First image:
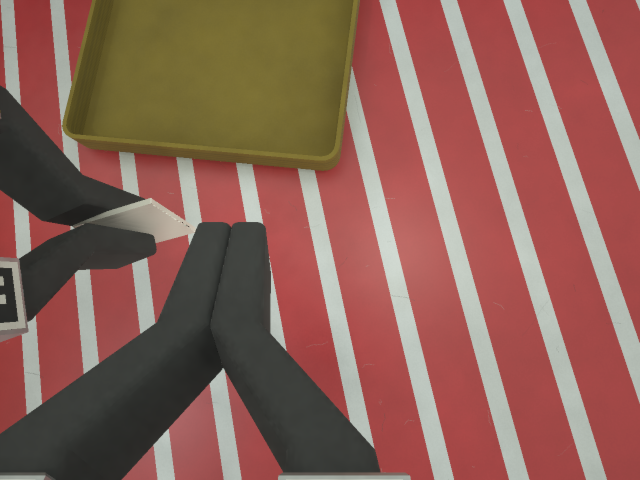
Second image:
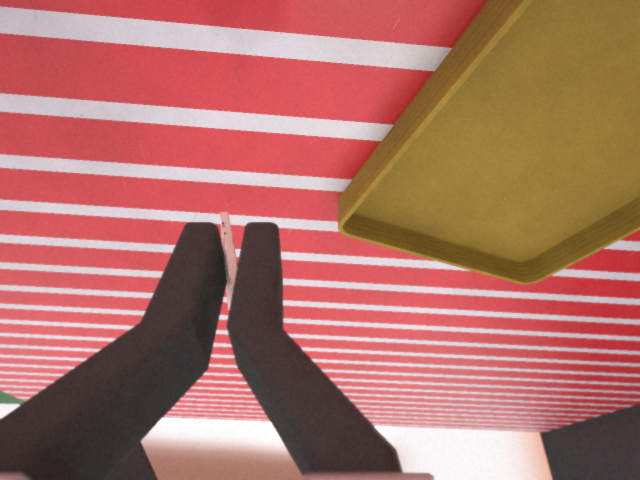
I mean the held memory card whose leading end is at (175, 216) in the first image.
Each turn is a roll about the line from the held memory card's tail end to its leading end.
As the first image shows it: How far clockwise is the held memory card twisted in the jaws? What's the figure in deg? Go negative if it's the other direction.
15
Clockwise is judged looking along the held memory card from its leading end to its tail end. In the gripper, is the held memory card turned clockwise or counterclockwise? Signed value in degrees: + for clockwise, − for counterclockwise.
15
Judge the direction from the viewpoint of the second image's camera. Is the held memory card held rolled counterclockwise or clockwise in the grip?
counterclockwise
